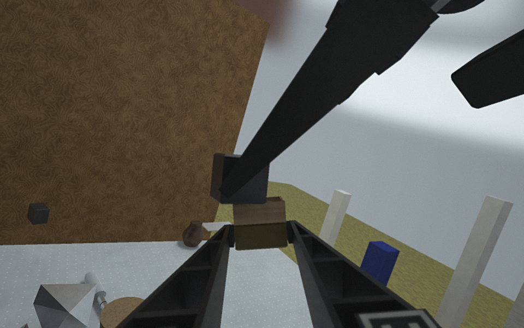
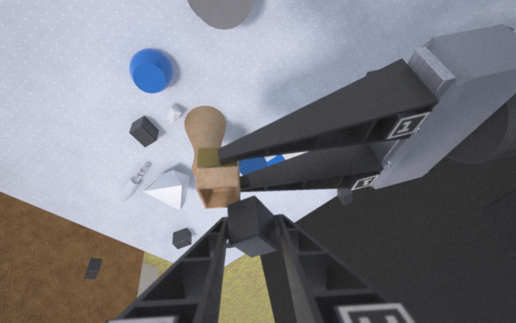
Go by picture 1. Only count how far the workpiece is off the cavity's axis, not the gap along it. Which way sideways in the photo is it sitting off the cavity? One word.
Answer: left
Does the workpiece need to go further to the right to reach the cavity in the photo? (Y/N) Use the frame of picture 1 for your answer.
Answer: Y
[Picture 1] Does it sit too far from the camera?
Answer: No.
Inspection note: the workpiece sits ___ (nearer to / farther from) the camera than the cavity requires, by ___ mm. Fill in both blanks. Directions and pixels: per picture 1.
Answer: Nearer to, 15 mm
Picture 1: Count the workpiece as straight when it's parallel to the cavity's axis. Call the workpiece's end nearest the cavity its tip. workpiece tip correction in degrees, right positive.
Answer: 9
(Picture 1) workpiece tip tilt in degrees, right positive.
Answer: -9
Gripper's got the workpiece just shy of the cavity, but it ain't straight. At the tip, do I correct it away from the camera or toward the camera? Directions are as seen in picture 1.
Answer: Toward
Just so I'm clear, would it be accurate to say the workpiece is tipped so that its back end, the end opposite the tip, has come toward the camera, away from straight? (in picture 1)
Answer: Yes
